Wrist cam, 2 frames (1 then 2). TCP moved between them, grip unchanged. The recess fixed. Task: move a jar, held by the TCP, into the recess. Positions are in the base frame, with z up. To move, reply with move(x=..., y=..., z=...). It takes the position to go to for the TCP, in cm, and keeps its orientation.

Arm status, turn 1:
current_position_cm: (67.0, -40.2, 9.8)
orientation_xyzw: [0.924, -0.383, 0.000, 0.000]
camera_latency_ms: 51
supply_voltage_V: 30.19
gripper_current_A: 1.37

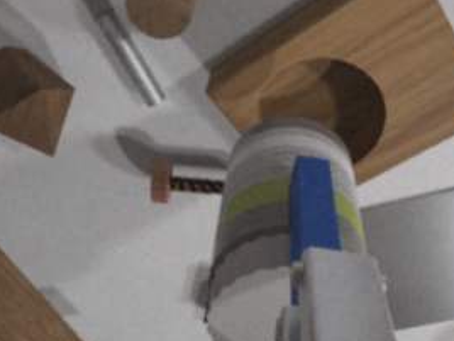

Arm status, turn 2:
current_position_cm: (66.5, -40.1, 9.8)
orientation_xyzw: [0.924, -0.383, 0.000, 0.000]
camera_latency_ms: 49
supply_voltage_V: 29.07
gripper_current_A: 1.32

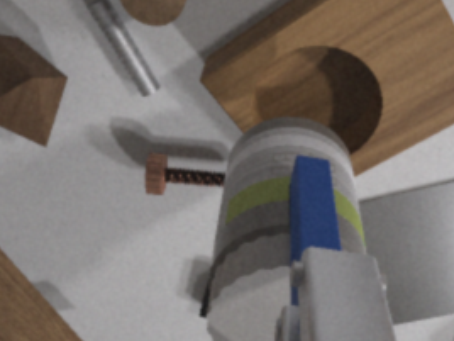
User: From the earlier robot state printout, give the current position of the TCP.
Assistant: (66.5, -40.1, 9.8)

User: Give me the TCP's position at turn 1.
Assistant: (67.0, -40.2, 9.8)

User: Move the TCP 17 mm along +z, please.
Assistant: move(x=66.5, y=-40.1, z=11.5)
